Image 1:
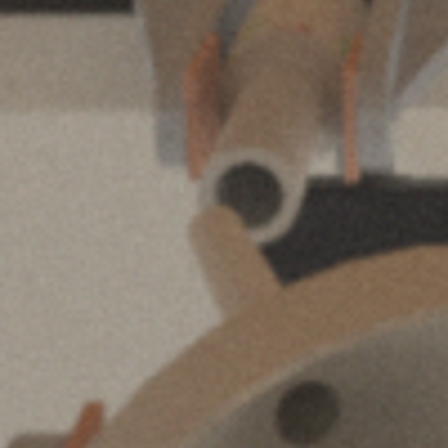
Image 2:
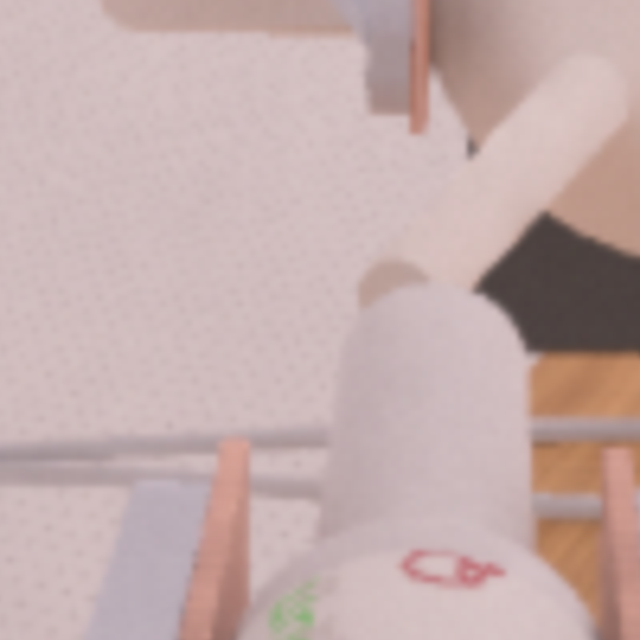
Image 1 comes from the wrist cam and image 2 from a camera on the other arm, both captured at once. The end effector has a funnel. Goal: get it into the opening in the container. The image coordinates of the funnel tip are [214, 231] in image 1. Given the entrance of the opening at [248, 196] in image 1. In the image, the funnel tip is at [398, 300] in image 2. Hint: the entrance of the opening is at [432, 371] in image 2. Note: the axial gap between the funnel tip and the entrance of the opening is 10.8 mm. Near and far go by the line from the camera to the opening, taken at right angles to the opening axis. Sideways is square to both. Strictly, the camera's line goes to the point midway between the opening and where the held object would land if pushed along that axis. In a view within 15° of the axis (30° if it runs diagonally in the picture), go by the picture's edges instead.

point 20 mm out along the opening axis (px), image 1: [225, 256]
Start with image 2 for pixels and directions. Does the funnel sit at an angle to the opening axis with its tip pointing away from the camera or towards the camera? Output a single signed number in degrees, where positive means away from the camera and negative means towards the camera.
1
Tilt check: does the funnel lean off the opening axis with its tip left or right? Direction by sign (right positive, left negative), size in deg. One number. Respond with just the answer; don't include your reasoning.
-19
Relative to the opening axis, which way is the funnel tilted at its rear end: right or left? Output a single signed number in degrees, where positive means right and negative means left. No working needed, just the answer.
19
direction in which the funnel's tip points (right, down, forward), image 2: [-0.33, 0.20, -0.92]
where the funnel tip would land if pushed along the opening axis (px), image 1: [227, 200]
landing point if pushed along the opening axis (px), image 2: [393, 363]
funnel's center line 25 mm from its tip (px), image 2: [506, 184]
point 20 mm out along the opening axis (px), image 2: [438, 259]
